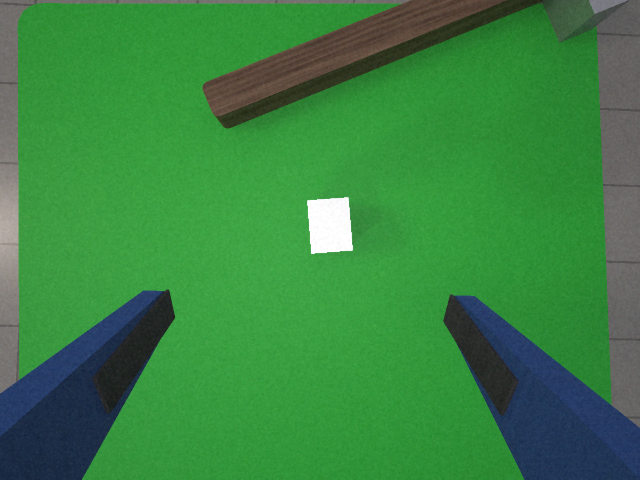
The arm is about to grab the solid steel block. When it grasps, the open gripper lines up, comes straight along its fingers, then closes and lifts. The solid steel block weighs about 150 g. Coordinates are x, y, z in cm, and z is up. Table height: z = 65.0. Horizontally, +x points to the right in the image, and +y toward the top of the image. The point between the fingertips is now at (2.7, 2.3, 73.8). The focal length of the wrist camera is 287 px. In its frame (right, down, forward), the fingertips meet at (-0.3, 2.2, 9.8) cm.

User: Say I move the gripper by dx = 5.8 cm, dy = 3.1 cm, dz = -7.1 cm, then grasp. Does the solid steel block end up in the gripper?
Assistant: No.
